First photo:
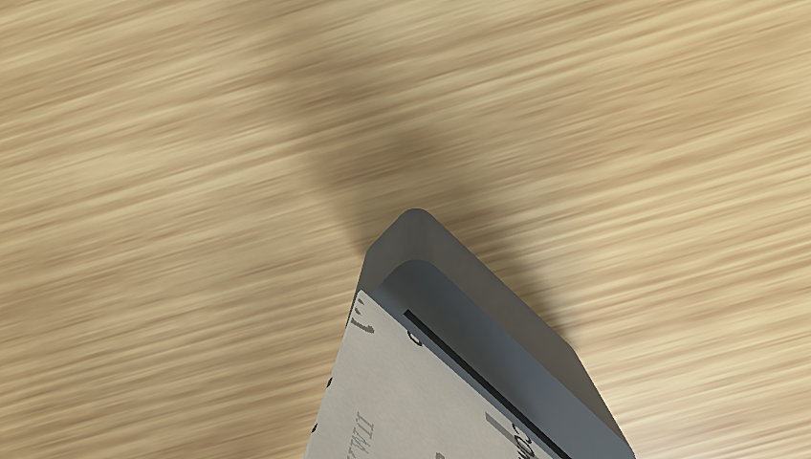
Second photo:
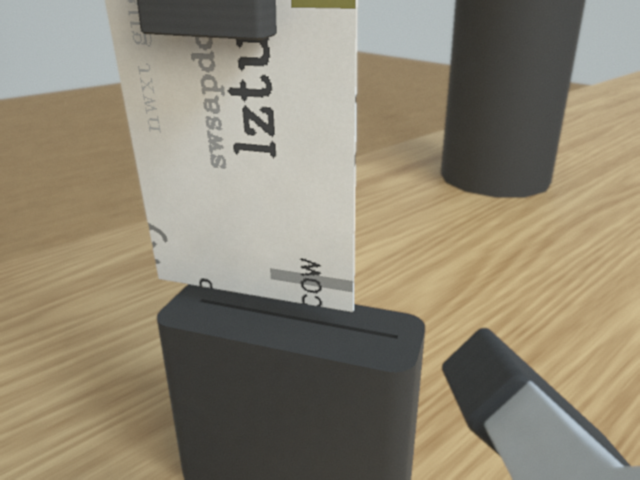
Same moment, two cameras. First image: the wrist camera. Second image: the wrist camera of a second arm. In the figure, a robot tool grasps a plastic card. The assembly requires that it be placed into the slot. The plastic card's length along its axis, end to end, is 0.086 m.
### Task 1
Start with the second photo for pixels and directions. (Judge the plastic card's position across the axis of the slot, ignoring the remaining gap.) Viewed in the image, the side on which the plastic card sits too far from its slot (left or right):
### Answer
Left

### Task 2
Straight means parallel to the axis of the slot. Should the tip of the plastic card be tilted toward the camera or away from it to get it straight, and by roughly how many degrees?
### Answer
Toward the camera, 3°

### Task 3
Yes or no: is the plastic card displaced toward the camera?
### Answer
No
